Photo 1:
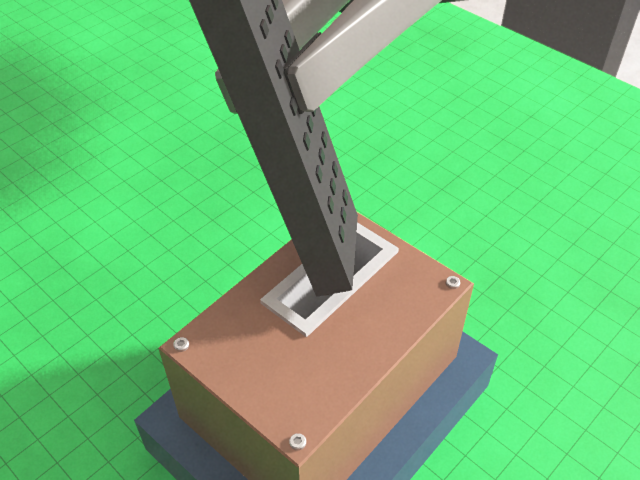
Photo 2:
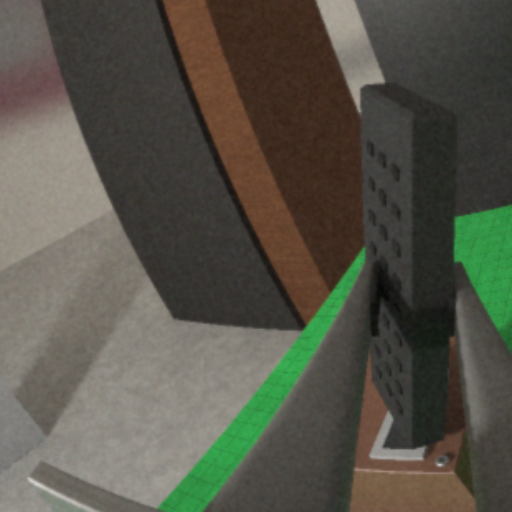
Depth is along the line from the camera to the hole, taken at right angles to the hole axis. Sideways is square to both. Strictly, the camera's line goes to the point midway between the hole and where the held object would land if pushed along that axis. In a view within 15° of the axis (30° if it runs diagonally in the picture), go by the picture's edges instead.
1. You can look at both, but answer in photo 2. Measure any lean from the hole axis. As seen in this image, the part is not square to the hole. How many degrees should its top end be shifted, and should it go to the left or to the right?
18 degrees, to the left
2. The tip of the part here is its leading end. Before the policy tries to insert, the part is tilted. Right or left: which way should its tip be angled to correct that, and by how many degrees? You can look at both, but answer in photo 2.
Right, 18 degrees
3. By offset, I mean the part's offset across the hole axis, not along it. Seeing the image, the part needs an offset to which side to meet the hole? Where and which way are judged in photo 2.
The right
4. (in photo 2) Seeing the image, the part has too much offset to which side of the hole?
The left
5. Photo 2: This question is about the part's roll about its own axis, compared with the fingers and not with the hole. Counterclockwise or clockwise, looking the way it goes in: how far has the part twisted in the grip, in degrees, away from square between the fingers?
counterclockwise, 23 degrees
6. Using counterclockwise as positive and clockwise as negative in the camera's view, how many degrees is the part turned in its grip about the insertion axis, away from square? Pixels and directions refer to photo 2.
+23°
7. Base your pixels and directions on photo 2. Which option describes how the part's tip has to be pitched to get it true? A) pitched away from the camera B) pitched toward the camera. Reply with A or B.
B
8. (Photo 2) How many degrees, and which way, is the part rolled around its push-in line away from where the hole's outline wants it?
38° counterclockwise.
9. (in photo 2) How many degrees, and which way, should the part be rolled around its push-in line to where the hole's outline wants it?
38° clockwise.
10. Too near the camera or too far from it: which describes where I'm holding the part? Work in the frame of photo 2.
Too near the camera.
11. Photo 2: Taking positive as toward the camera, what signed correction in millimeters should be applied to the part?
-4 mm
